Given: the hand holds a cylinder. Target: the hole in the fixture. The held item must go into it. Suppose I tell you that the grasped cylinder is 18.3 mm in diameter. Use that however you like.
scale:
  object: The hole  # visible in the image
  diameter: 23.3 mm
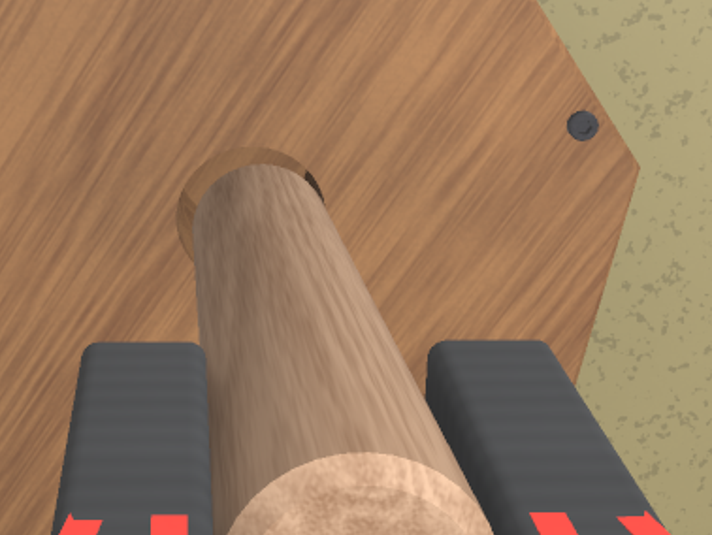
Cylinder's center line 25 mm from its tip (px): (275, 284)
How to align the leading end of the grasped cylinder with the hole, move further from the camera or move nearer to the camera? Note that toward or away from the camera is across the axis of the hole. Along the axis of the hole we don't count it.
Further
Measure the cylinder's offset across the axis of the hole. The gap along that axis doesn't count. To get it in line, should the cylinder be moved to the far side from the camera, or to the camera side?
To the far side from the camera, 7.0 mm.
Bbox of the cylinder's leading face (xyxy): [203, 173, 315, 282]
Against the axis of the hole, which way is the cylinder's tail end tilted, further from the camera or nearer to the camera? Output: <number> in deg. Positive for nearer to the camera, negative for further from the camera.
6
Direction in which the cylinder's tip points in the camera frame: [-0.01, -0.17, 0.99]
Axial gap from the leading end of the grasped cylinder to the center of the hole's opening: 22.3 mm
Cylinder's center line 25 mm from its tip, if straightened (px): (273, 306)
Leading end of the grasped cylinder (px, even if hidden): (259, 227)
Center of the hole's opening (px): (250, 218)
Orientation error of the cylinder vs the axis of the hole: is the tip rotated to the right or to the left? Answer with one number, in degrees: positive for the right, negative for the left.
-1
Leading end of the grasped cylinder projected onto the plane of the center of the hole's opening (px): (250, 174)
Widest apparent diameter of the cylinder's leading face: 113 px
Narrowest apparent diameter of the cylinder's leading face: 109 px
